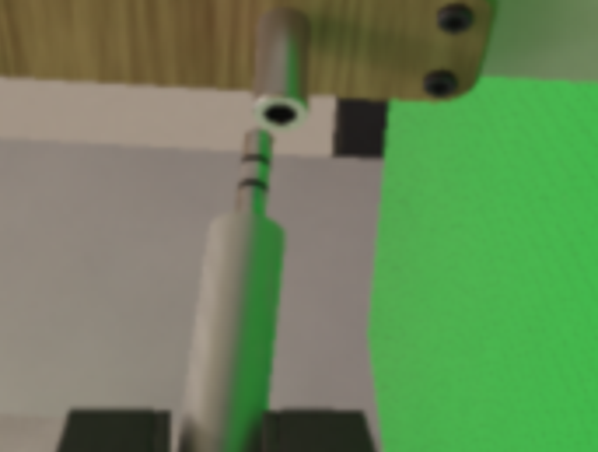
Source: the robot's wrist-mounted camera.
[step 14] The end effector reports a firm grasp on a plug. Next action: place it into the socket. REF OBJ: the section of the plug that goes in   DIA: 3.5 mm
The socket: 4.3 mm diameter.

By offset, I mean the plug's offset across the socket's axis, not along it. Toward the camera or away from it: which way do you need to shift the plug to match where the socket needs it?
Away
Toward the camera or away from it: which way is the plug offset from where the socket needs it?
Toward
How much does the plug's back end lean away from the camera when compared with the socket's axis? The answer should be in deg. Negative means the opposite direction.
1
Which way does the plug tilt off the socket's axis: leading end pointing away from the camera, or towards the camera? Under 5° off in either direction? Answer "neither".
neither
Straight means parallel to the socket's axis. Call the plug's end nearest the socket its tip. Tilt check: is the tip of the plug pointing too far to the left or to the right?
right
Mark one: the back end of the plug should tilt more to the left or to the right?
right
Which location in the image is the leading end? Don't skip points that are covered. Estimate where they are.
(259, 134)
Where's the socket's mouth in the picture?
(280, 114)
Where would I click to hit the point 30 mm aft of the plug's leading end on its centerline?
(231, 363)
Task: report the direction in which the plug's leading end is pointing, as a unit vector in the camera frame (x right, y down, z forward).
[0.11, -0.79, 0.60]
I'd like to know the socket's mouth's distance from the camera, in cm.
15.2 cm
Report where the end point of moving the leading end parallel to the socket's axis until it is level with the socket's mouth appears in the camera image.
(261, 95)
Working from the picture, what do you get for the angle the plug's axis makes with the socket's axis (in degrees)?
3°
